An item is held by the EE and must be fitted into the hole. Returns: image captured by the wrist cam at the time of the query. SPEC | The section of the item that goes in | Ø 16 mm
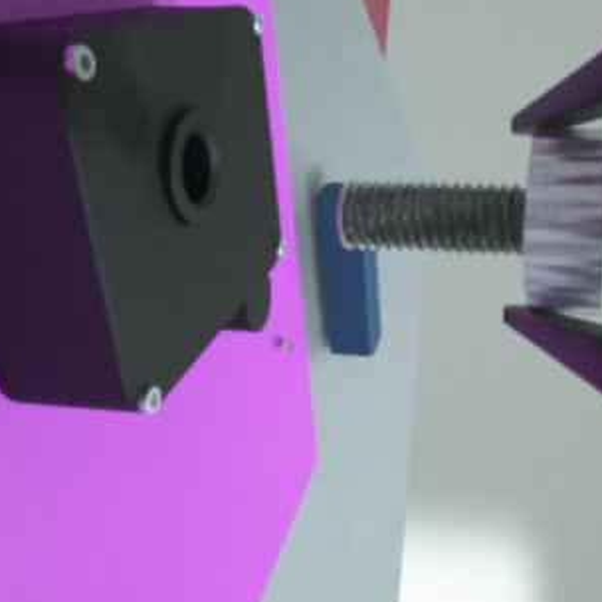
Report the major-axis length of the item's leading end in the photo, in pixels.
64 px
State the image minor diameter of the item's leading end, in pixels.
23 px
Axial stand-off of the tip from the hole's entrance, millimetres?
39.6 mm
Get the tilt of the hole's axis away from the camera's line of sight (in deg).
64°
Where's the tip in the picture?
[348, 214]
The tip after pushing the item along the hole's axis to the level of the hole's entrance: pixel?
[184, 209]
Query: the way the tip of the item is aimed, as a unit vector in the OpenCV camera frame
[-0.96, -0.05, 0.26]
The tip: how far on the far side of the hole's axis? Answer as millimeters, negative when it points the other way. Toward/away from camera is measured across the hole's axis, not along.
-8.9
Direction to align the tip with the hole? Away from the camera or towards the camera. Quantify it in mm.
Away, 8.9 mm
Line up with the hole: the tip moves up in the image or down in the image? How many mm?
Up, 9.9 mm
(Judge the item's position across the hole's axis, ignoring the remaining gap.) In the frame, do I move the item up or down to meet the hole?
up
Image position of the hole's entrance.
[201, 168]
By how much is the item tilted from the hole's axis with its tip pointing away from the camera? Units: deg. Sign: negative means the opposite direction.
7
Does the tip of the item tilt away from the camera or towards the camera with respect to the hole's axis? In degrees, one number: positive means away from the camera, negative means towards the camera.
7
